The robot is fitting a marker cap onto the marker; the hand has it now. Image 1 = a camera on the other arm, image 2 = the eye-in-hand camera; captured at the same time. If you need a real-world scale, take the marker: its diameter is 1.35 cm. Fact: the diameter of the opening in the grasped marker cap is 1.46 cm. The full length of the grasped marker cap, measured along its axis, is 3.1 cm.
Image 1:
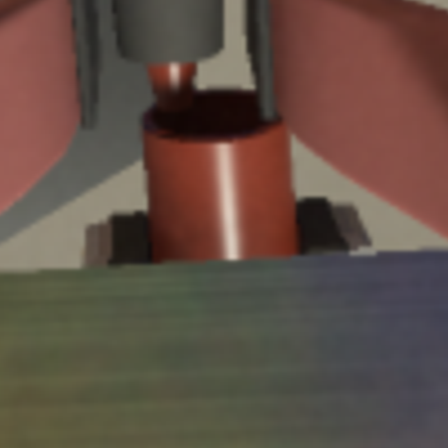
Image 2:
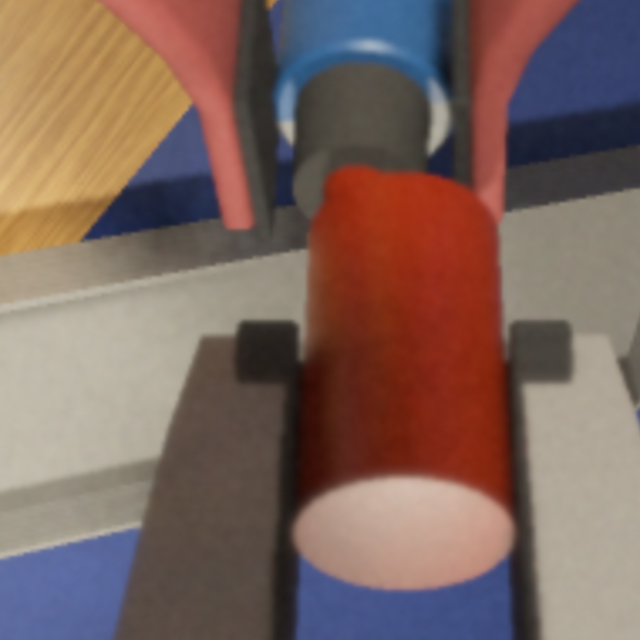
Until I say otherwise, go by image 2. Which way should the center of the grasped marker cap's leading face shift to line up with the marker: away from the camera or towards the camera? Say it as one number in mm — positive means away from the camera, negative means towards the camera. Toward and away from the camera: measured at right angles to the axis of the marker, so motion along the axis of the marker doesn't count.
2

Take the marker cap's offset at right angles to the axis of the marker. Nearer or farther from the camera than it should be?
nearer

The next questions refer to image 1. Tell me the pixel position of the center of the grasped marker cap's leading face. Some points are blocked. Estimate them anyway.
(213, 112)

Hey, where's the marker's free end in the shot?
(173, 105)

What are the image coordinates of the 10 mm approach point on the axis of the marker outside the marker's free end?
(178, 187)

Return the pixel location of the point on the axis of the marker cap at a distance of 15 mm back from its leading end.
(223, 236)

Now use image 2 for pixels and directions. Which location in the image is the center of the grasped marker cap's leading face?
(404, 237)

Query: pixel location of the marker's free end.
(354, 247)

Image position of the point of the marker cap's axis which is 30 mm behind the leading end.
(404, 529)

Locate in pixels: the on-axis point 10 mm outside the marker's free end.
(349, 334)

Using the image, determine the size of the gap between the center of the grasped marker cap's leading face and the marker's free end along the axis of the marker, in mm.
0 mm

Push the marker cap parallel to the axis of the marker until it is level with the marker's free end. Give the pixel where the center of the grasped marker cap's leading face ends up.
(404, 233)

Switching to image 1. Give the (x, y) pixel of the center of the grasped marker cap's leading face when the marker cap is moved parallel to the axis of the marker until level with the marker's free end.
(213, 109)

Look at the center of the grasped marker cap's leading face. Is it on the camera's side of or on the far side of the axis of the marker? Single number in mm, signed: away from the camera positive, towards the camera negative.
-2

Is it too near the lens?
Yes

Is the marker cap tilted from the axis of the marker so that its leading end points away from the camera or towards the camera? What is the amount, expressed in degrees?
towards, 0.5°
